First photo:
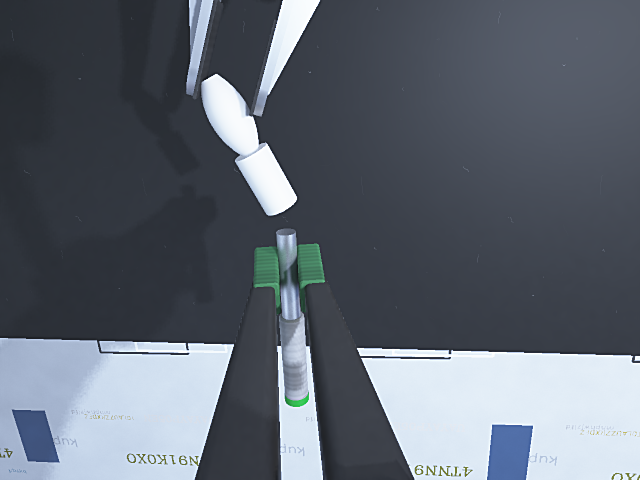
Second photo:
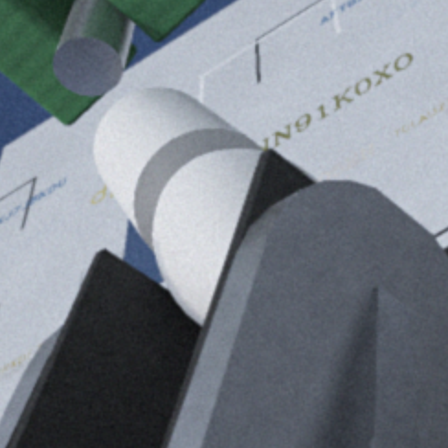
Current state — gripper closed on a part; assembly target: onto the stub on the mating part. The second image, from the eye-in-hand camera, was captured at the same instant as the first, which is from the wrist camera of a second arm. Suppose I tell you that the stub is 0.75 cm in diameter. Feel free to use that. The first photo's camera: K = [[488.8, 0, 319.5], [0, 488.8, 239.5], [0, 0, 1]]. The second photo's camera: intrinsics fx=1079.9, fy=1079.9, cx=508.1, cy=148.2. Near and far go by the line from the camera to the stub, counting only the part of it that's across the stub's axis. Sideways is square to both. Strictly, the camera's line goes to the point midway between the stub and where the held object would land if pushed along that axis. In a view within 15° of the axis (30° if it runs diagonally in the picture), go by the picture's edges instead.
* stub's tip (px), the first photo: [285, 231]
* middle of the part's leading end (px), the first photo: [282, 206]
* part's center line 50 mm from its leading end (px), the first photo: [213, 87]
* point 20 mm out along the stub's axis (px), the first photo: [282, 180]
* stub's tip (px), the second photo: [88, 67]
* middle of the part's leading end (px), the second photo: [157, 146]
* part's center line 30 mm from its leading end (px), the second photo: [225, 215]
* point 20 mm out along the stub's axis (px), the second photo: [59, 160]
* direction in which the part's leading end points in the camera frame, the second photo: [-0.48, -0.21, 0.85]
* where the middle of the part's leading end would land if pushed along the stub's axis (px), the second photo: [162, 115]
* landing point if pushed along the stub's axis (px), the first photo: [283, 223]

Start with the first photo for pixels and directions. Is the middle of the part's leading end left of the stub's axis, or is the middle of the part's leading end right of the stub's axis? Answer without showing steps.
left

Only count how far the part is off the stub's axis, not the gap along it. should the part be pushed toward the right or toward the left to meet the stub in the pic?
toward the right

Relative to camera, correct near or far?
Near

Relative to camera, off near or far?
Far

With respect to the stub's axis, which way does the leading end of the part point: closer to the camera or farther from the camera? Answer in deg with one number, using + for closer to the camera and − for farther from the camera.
-1

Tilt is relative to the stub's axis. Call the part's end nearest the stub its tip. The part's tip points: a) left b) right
b
